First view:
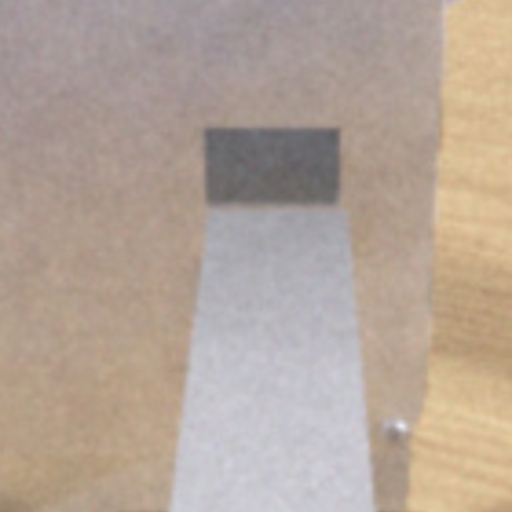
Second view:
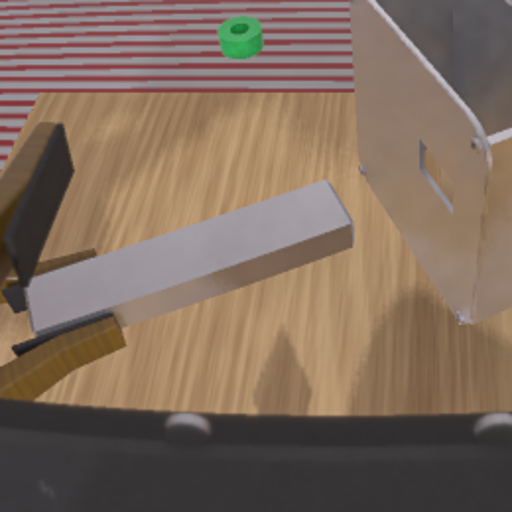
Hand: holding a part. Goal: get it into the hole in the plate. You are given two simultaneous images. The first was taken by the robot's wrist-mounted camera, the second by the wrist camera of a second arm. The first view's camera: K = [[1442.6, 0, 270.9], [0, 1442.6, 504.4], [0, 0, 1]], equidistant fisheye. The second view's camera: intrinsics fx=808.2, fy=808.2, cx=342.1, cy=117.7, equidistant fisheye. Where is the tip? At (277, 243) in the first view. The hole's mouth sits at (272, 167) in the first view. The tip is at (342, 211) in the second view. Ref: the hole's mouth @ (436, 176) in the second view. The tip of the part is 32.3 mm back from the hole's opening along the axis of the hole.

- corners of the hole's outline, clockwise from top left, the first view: (203, 128), (341, 128), (339, 206), (205, 206)
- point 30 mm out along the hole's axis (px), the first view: (272, 241)
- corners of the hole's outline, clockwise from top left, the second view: (419, 138), (454, 184), (452, 214), (419, 168)
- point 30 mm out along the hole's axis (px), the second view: (348, 209)
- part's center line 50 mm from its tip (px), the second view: (184, 267)
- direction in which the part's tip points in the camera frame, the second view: [0.92, -0.30, 0.26]
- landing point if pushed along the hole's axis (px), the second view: (437, 176)
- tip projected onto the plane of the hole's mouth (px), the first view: (277, 163)
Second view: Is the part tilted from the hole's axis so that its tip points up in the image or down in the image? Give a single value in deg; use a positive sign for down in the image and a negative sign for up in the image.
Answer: 0.7
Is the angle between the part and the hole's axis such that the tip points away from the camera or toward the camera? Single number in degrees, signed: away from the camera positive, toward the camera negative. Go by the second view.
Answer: -0.2
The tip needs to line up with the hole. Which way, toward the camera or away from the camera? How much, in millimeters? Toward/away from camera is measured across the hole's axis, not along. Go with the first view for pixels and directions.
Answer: away, 0.7 mm
